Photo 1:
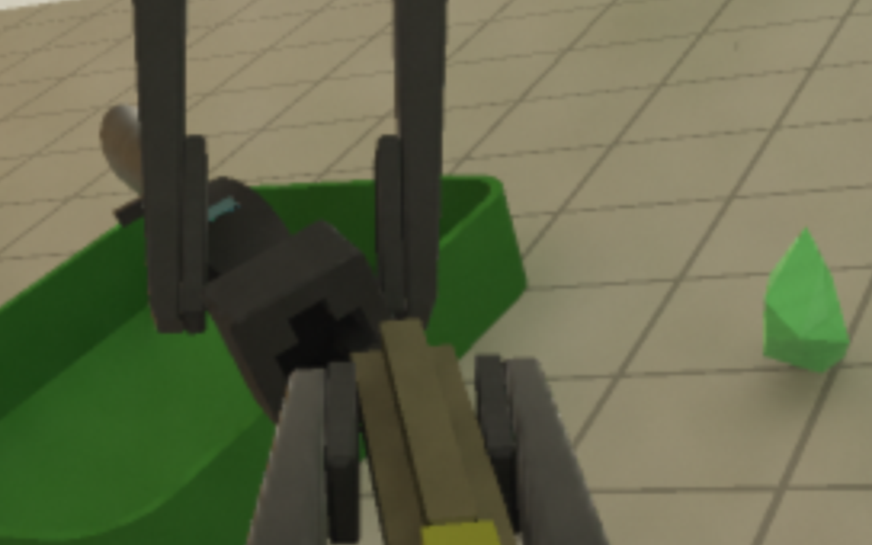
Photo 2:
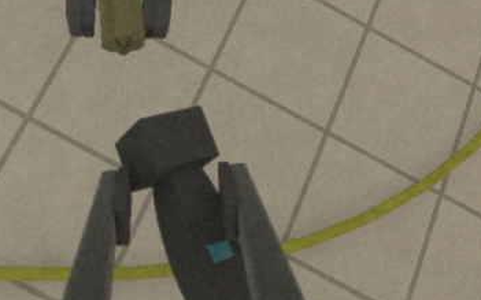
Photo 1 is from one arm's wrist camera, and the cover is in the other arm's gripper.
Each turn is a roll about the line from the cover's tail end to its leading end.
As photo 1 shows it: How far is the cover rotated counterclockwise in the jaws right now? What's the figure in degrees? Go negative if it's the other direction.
+25
